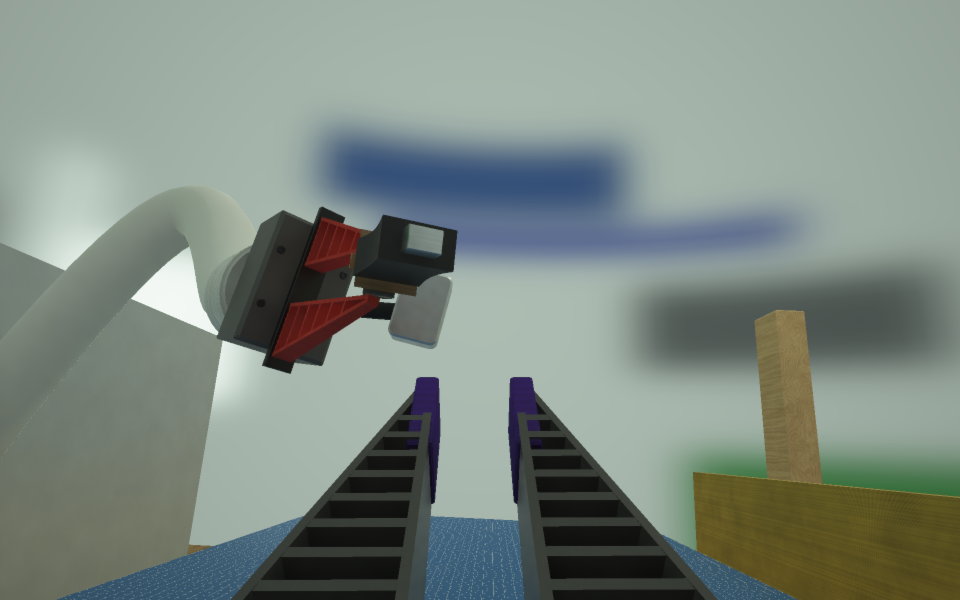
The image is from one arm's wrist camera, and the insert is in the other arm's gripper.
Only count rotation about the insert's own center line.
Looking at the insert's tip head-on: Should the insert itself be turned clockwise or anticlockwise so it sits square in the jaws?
Clockwise
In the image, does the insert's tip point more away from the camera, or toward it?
Toward
